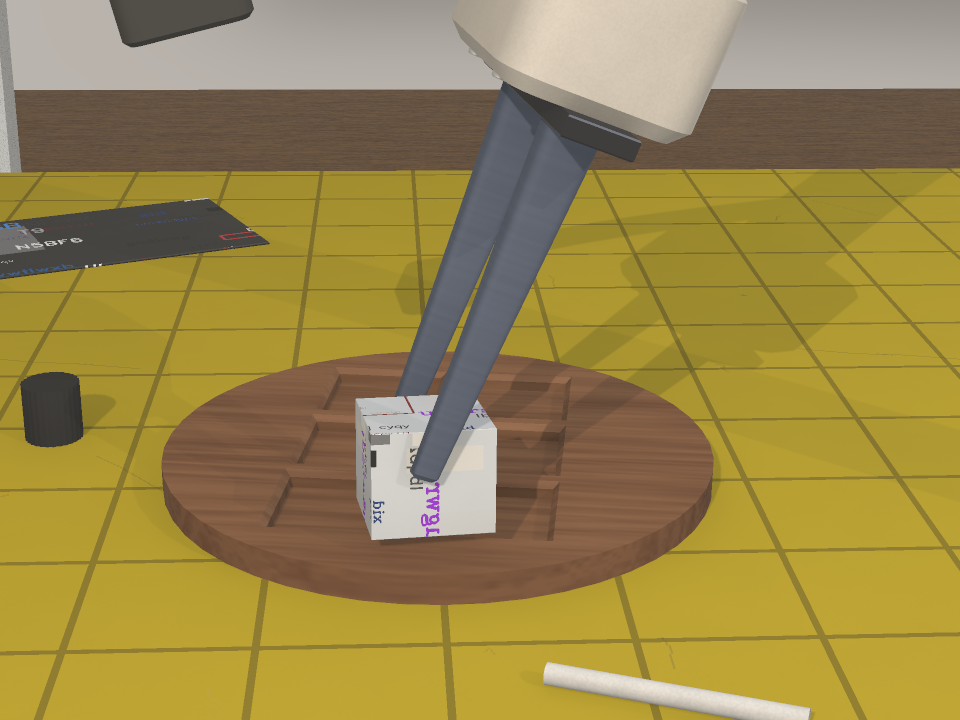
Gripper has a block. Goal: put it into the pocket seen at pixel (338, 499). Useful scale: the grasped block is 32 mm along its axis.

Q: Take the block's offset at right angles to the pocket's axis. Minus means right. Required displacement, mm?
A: 26.2 mm

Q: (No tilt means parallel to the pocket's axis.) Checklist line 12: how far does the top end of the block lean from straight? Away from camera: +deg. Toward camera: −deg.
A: 5°

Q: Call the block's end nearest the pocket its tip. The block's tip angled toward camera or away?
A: toward

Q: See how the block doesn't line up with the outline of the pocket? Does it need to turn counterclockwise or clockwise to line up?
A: clockwise

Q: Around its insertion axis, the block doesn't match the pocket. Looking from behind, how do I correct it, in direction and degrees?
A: Clockwise by 16°

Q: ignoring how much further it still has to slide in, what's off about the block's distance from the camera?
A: it's too close
